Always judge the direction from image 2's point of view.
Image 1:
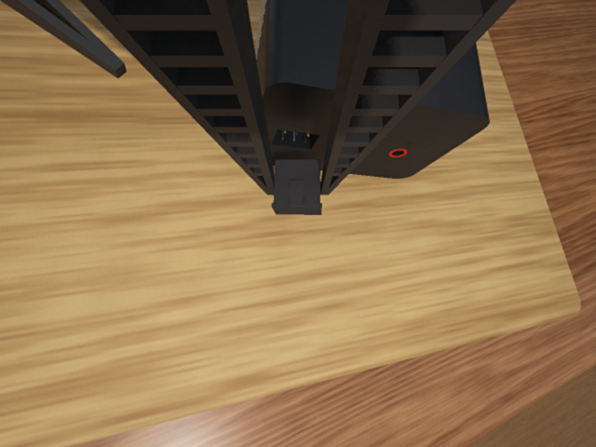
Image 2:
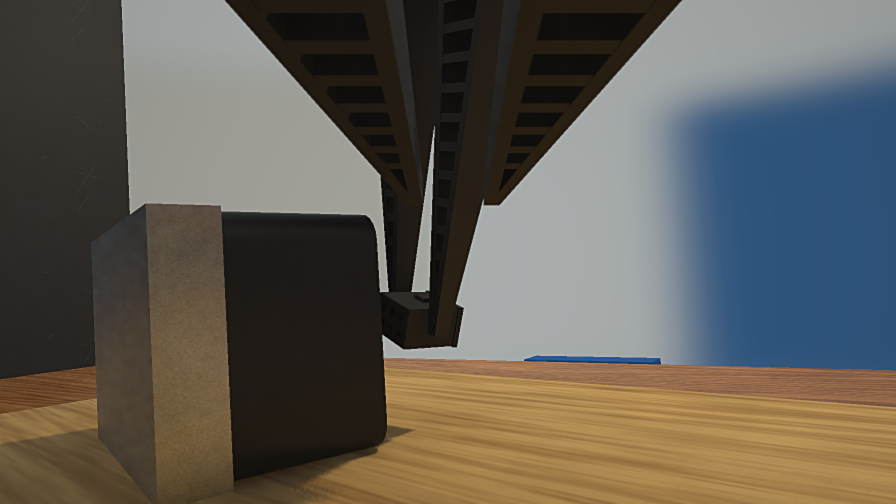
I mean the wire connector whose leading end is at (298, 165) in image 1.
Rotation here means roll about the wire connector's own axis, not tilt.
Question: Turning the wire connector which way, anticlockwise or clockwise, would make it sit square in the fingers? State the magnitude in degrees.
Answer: Anticlockwise, 4°
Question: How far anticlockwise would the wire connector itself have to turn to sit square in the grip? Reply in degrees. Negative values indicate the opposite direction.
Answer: +4
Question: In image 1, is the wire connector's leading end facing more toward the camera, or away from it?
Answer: Away
